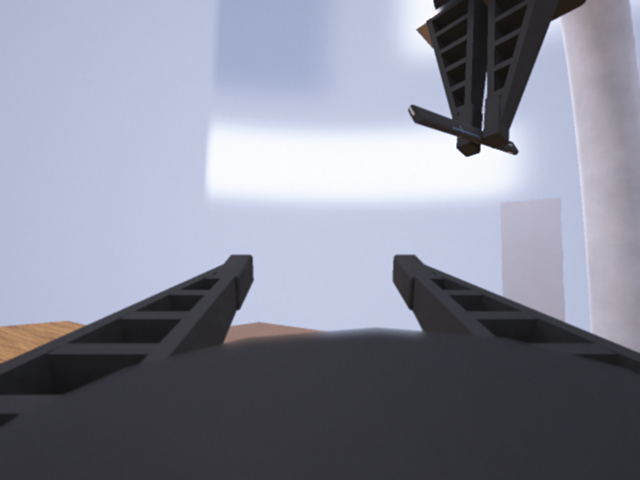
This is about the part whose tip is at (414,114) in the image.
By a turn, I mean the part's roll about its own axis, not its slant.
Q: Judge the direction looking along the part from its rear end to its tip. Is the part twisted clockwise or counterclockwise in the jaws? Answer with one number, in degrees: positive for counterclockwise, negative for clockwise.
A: -22

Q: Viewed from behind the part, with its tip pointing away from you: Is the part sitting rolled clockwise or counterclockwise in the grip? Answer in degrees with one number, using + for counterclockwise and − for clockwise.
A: -22
